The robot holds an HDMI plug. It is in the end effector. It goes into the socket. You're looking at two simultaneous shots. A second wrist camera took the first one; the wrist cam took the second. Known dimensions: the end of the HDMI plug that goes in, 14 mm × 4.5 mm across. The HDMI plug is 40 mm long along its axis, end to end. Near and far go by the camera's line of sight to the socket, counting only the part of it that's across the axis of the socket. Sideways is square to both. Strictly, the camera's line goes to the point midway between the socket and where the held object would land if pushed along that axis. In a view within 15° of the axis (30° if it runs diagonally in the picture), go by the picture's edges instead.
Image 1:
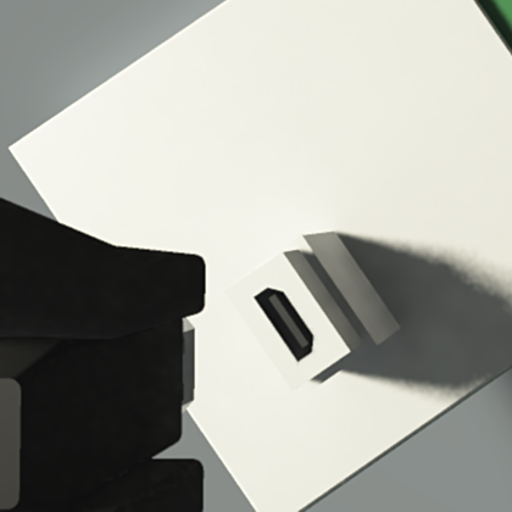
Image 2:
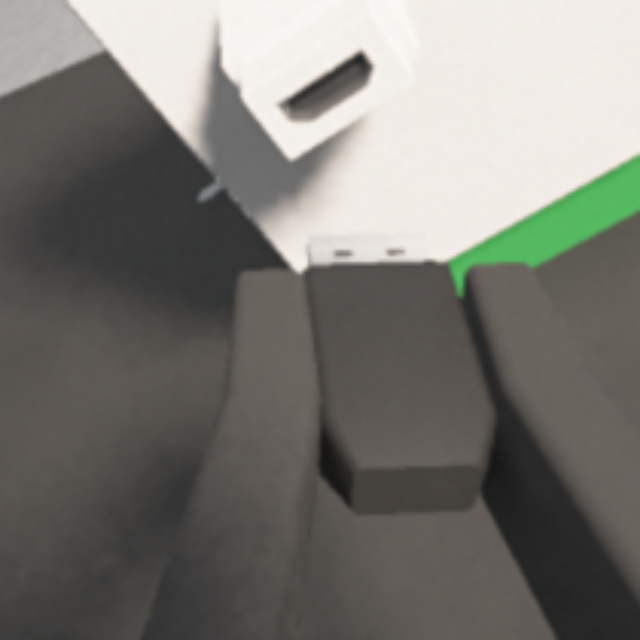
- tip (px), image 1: (179, 363)
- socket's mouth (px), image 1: (287, 321)
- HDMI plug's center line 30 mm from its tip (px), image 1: (49, 417)
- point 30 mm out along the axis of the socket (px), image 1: (222, 348)
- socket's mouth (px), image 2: (328, 90)
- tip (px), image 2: (363, 247)
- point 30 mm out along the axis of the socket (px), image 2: (351, 198)
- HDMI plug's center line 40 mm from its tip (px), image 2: (415, 490)
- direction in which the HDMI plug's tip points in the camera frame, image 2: [-0.04, -0.66, 0.75]
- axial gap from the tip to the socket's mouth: 42.5 mm
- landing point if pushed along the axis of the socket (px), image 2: (329, 84)
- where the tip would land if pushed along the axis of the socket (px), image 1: (281, 321)
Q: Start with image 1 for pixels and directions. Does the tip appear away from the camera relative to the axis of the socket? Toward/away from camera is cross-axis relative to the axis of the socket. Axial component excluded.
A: yes
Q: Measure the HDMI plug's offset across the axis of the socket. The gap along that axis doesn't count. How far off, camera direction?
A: 0.9 mm too far from the camera.
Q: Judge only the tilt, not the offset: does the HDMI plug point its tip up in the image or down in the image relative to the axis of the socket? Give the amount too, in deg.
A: 0°
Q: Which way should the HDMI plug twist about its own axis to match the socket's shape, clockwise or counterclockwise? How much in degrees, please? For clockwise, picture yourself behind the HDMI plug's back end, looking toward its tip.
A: counterclockwise, 35°
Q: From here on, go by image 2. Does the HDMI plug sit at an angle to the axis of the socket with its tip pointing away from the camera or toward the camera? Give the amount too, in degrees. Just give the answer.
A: 0°
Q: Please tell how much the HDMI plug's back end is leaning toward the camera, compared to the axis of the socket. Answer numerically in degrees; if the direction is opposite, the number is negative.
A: 0
